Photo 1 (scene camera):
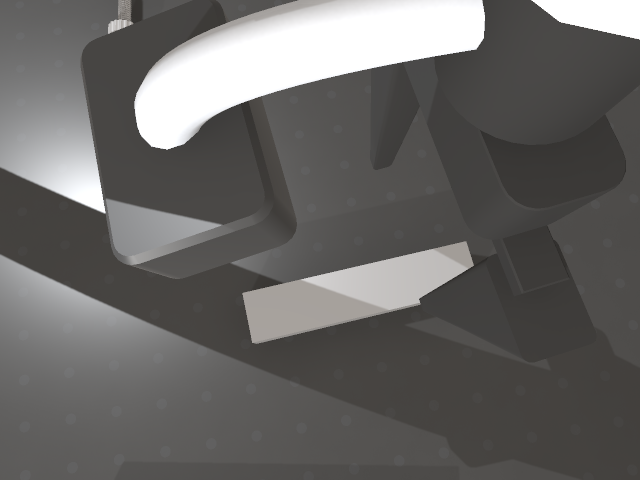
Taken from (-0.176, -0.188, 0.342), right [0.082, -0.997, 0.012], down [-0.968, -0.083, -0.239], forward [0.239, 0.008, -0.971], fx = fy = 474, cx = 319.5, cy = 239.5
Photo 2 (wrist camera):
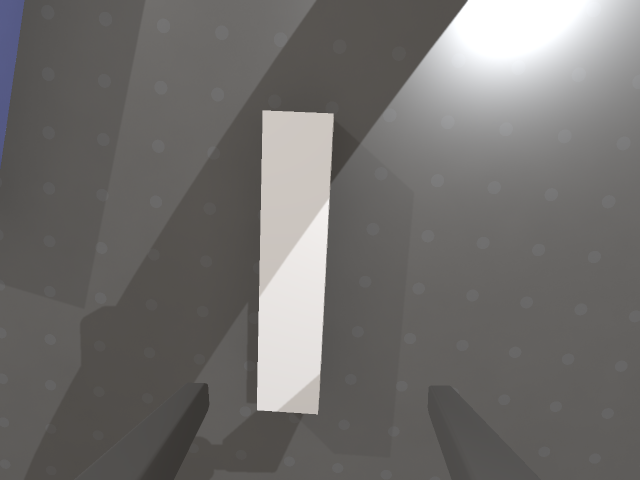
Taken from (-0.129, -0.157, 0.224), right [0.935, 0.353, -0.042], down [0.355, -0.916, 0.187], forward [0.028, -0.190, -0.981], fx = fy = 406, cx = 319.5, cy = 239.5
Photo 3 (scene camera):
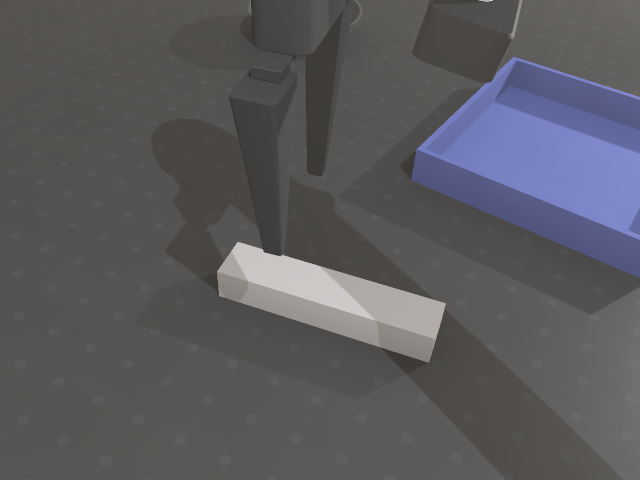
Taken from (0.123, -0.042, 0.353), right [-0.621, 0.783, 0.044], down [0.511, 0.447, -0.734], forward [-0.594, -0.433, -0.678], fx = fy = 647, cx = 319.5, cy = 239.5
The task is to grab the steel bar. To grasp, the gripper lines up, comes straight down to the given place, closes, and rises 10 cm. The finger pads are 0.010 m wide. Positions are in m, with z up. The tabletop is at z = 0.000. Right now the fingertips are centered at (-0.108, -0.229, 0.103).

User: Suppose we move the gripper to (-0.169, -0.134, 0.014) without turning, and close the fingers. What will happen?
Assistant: The fingers miss it, and close on air.

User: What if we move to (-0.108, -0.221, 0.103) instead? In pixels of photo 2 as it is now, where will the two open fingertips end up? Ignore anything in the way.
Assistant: (216, 374) and (438, 376)

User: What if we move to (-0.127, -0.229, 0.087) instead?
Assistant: (173, 353) and (369, 354)
